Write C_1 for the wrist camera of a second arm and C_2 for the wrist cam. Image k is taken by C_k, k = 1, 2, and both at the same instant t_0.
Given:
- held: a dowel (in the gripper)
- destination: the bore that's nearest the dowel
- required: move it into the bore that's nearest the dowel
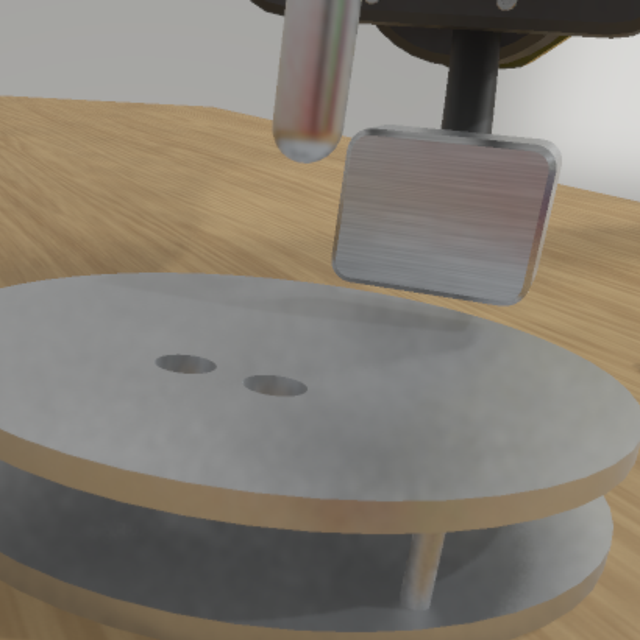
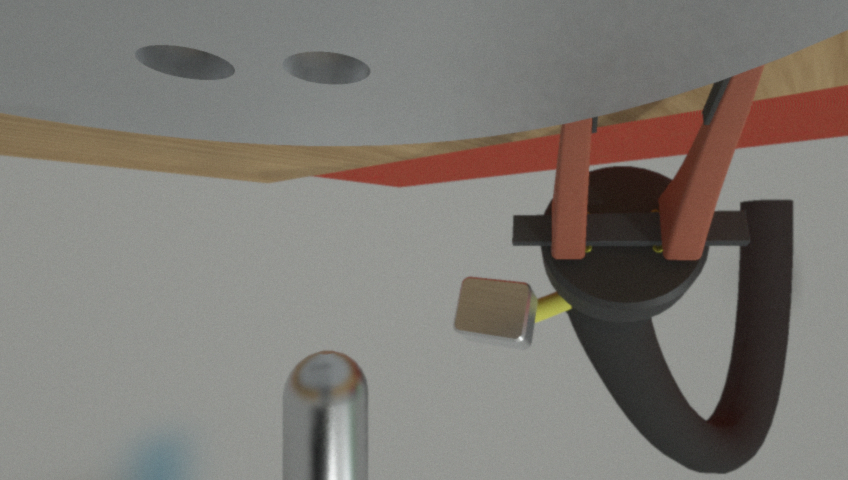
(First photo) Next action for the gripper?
It's lined up and straight, so guide it straight in.
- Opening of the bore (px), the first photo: [274, 385]
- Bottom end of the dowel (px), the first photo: [303, 162]
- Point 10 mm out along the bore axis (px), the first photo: [281, 336]
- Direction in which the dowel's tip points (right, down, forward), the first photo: [-0.06, 0.91, 0.40]
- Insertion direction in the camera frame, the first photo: [-0.07, 0.91, 0.40]
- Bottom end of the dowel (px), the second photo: [326, 352]
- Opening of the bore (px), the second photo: [327, 69]
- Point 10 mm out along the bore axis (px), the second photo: [327, 136]
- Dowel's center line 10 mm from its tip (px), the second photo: [326, 419]
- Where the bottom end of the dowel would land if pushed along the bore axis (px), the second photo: [326, 69]
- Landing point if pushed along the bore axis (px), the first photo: [274, 385]
